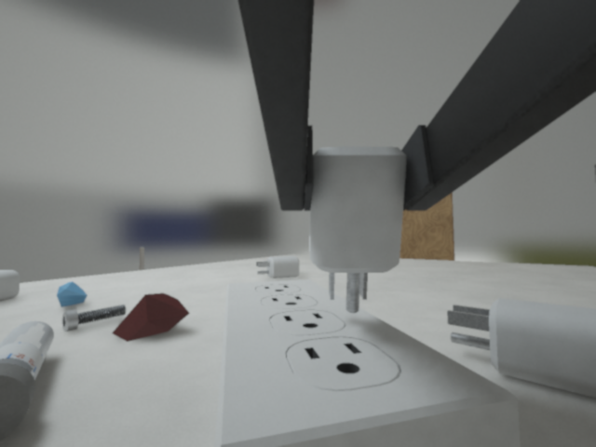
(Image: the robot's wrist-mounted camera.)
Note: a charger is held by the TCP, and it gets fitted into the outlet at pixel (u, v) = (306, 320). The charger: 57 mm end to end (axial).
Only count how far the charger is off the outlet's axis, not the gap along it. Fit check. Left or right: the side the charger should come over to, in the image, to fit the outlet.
Left
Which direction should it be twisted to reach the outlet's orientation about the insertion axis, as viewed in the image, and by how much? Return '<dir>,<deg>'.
counterclockwise,14
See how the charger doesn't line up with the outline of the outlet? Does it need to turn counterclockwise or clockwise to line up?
counterclockwise
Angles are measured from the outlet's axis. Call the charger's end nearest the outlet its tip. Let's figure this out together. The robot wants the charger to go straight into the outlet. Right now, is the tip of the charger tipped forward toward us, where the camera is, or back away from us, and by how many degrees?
Back away from us, 13 degrees.
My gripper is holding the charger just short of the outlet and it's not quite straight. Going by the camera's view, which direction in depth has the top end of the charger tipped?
Toward the camera
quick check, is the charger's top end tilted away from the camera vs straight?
no
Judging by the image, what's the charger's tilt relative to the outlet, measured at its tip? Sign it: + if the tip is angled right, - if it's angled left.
-2°
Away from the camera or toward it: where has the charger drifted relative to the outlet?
Toward it
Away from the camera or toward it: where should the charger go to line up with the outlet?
Away from it
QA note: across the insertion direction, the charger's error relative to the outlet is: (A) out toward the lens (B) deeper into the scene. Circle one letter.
A
